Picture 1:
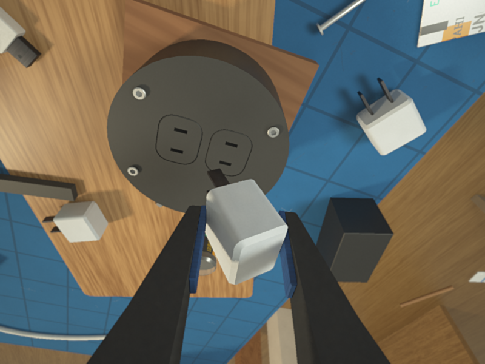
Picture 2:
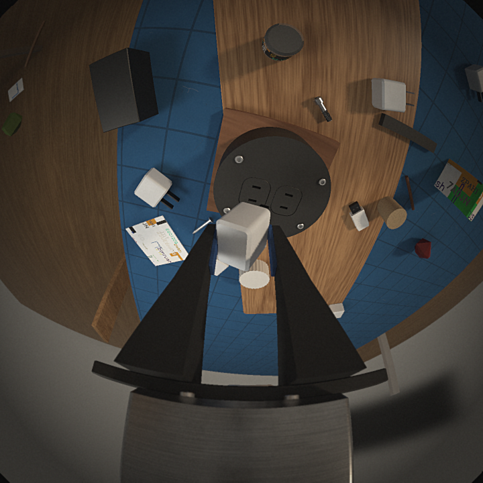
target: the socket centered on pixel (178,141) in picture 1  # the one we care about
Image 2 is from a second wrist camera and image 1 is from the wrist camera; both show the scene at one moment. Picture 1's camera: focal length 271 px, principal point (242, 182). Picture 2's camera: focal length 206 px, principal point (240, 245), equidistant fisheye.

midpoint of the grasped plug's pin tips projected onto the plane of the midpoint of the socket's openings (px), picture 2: (262, 195)

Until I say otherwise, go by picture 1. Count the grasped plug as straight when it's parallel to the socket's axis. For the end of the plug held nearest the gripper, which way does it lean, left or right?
right

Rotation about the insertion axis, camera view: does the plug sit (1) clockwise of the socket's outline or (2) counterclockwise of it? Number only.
2

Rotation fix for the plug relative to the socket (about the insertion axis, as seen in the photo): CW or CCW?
CW

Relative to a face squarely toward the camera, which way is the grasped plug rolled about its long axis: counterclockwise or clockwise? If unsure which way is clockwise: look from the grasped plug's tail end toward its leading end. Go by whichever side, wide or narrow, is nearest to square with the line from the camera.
clockwise
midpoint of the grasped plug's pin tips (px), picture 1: (212, 180)
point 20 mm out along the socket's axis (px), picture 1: (170, 161)
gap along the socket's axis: 26 mm
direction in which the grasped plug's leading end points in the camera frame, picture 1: [-0.45, -0.65, 0.61]
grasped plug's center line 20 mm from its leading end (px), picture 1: (230, 210)
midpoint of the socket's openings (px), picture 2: (286, 201)
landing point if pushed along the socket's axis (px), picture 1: (216, 151)
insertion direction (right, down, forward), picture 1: [0.00, -0.61, 0.79]
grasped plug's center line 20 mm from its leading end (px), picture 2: (251, 226)
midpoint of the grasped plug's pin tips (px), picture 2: (264, 213)

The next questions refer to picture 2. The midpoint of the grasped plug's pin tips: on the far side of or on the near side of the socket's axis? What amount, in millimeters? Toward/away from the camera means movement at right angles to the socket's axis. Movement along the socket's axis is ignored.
10 mm to the near side

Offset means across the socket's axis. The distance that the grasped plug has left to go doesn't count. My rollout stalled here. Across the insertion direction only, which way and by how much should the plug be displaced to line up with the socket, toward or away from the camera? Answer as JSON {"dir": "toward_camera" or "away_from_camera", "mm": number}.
{"dir": "away_from_camera", "mm": 10}

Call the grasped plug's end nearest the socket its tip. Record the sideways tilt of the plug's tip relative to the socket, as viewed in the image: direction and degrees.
Right, 24.3°

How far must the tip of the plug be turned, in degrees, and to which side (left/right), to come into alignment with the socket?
24.3 degrees, left
